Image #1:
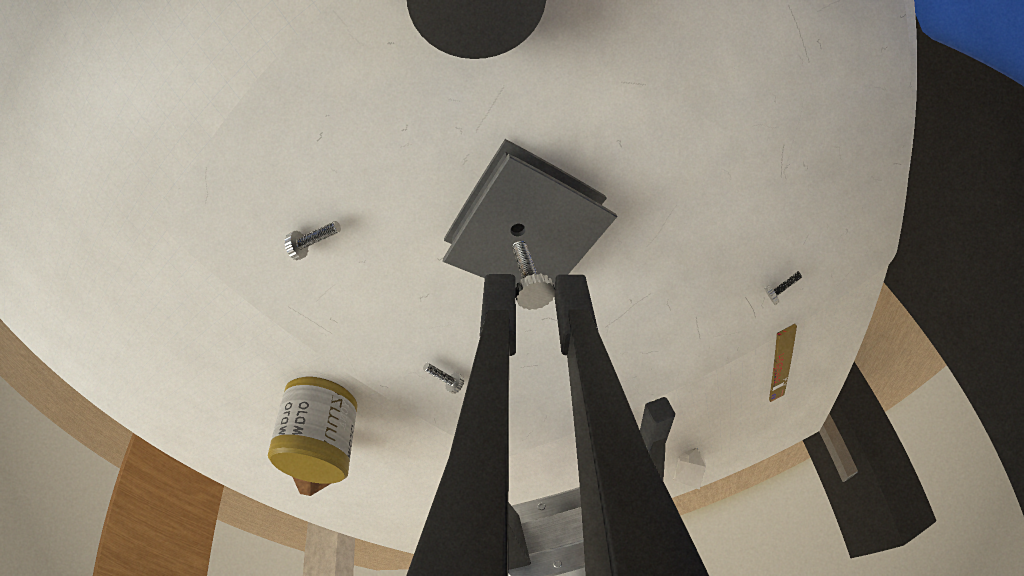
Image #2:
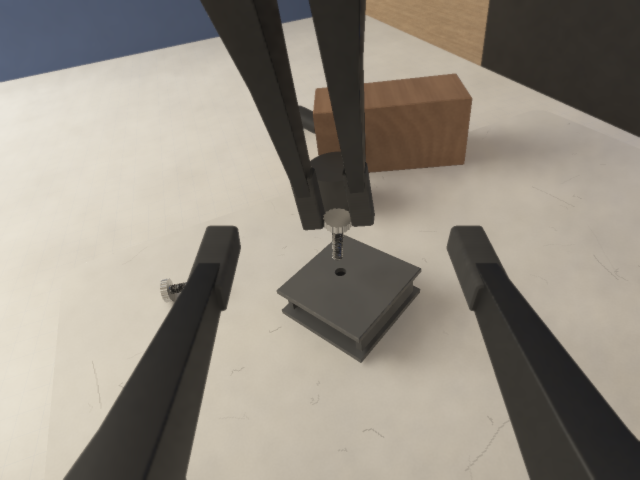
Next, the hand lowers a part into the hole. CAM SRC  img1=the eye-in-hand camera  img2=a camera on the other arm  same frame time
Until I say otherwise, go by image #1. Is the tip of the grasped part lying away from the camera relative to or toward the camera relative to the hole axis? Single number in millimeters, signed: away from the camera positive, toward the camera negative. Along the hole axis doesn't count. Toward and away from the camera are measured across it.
-0.1

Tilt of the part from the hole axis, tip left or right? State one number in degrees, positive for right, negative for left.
-5

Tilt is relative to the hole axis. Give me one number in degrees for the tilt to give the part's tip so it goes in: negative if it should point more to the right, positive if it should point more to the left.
-5°

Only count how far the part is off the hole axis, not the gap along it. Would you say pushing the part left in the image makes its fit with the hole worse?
Yes

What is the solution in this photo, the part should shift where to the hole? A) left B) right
B

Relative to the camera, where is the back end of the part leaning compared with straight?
Away from the camera

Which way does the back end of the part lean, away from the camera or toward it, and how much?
Away from the camera, 5 degrees.
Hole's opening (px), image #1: (518, 230)
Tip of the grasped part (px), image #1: (519, 246)
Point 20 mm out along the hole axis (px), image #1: (524, 264)
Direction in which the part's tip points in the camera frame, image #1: [-0.20, -0.70, 0.68]
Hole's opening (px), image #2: (340, 271)
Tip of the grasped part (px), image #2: (337, 256)
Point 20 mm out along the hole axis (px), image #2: (336, 239)
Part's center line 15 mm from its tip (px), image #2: (337, 232)
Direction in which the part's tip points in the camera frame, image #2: [0.02, 0.70, 0.71]
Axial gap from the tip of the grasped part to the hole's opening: 9.8 mm
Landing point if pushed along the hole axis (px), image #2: (339, 271)
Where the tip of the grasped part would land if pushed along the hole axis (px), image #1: (516, 230)
